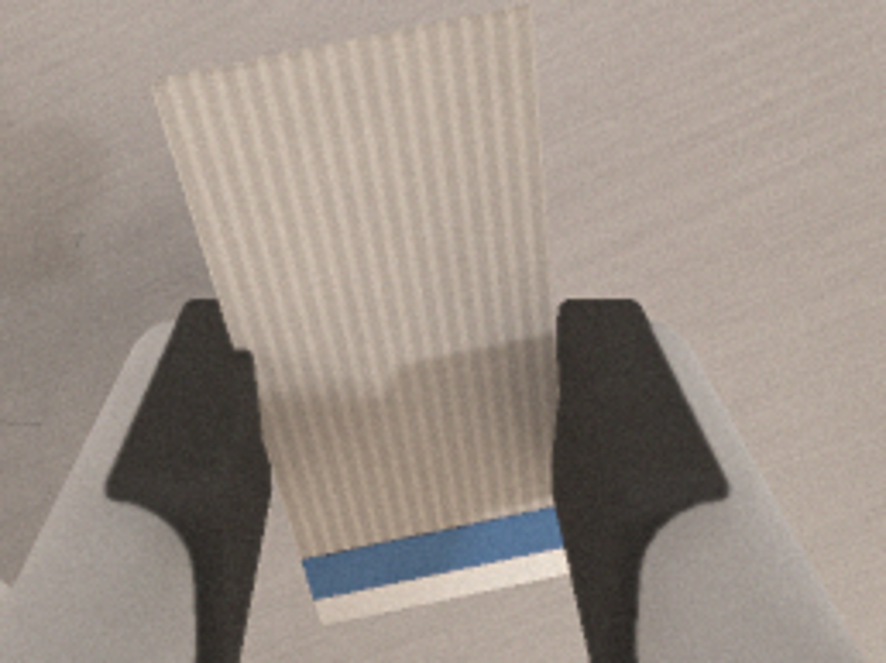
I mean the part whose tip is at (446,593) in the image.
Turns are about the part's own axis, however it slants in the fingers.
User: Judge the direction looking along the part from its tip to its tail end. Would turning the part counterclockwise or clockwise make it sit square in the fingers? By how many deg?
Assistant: 9 degrees counterclockwise

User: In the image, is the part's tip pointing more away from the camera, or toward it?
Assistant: away

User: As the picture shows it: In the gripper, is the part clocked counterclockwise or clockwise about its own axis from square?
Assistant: counterclockwise

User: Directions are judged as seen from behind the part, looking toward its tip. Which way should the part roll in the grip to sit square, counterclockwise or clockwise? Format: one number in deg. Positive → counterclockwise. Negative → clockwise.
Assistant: -9

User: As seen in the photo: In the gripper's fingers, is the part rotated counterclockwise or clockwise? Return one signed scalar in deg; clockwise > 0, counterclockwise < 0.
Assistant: -9
